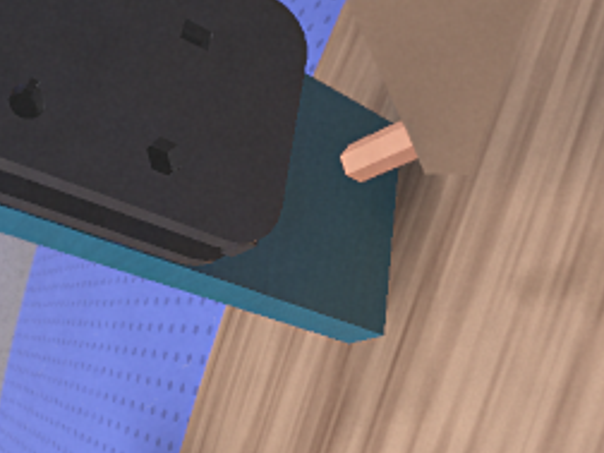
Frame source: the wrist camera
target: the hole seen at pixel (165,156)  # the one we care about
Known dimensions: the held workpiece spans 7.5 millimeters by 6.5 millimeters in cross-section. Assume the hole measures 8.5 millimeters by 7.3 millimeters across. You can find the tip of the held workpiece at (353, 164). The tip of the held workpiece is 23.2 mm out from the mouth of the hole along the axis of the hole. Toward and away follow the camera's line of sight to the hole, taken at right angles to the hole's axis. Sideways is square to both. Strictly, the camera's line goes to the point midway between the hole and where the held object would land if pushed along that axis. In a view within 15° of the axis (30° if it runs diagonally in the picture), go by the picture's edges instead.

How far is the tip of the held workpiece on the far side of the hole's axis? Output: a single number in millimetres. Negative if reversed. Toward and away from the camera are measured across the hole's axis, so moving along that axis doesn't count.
20
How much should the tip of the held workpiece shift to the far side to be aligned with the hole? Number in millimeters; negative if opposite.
-20
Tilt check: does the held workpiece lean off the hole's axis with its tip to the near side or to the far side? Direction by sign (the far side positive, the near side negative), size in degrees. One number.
-1
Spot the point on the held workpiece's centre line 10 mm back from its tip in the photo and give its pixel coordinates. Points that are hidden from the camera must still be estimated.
(390, 147)
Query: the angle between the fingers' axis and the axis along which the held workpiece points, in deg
50°
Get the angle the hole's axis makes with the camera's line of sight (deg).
35°
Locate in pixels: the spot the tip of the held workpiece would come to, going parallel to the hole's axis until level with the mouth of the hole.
(281, 199)
